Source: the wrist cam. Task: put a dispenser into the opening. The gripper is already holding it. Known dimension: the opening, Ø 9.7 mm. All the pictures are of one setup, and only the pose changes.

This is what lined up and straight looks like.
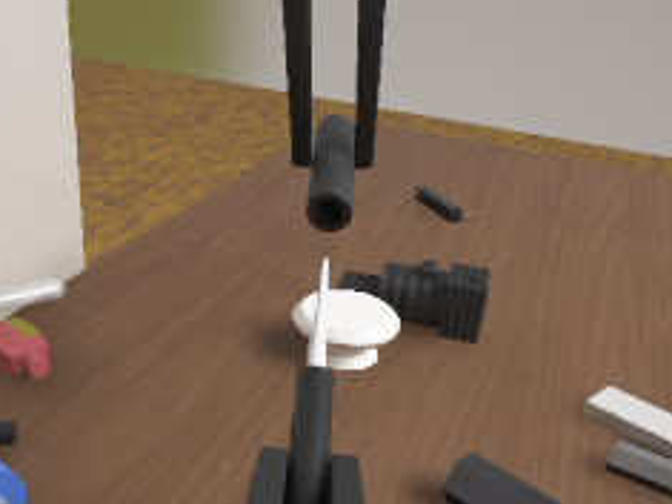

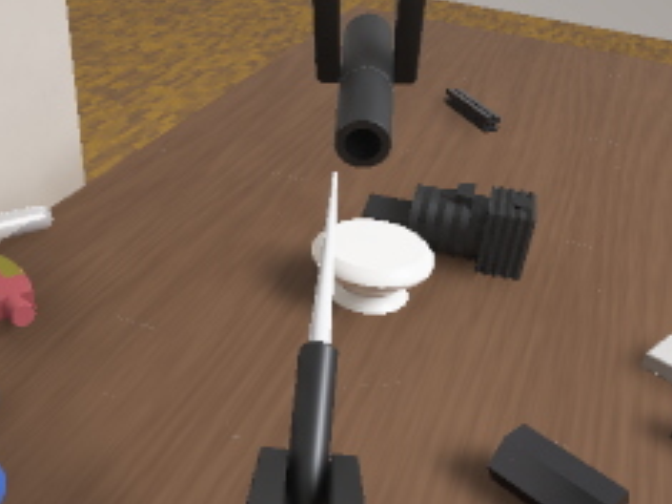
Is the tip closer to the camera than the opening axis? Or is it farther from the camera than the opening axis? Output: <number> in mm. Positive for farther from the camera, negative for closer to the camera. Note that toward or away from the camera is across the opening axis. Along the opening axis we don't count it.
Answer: 7.2

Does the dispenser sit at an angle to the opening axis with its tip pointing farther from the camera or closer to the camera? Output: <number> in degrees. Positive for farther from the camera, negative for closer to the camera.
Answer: -18

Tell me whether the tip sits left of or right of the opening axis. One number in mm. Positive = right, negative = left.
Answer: -6.7

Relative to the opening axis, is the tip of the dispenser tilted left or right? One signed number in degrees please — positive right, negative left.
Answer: 1
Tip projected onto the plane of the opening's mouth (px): (335, 166)
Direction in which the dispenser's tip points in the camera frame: [0.08, -0.94, 0.34]

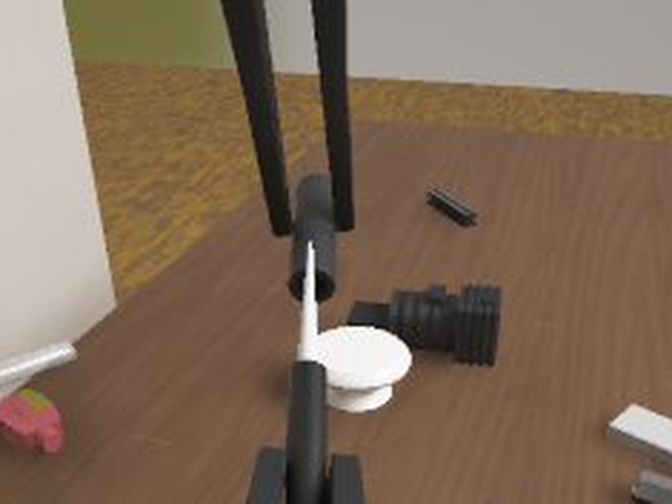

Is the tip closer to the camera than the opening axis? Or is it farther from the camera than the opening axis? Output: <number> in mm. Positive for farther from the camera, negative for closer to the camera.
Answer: -19.1

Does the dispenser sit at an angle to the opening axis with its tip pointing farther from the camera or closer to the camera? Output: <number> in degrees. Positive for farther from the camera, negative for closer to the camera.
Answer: -2

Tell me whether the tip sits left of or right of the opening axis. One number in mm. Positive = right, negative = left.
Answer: -1.3

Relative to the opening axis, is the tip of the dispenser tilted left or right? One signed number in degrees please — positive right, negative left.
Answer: -2
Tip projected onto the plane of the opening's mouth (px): (310, 236)
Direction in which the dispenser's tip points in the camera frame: [-0.01, -0.76, 0.65]
